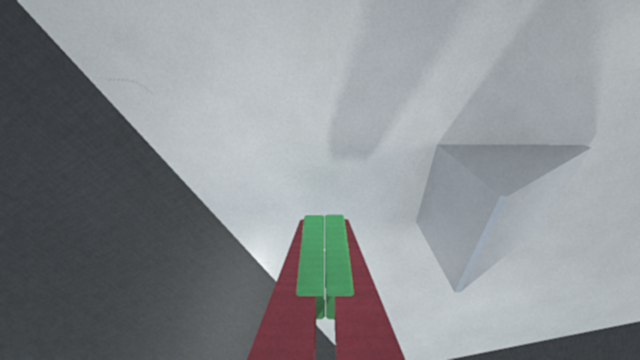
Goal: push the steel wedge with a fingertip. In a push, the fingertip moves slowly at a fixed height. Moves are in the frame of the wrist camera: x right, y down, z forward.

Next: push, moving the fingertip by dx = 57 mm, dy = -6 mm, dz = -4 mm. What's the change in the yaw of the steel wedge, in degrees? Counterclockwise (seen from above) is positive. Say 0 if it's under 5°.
0

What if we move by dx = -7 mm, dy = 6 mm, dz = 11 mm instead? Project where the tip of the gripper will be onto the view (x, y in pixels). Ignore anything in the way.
[307, 234]

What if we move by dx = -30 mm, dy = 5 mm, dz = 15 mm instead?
[260, 230]

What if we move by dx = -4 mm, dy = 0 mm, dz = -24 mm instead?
[312, 242]
